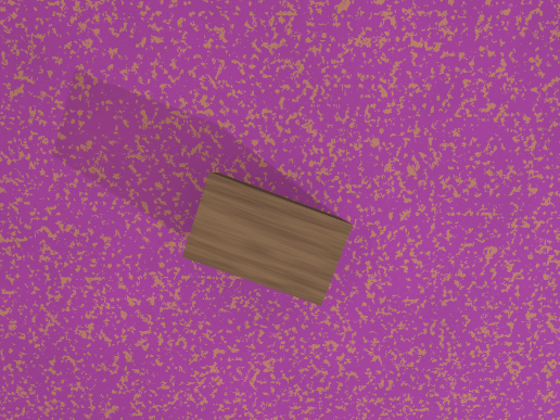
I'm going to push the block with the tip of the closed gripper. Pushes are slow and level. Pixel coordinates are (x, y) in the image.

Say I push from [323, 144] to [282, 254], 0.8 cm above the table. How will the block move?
It slides, and turns clockwise by about 40° (seen from above).
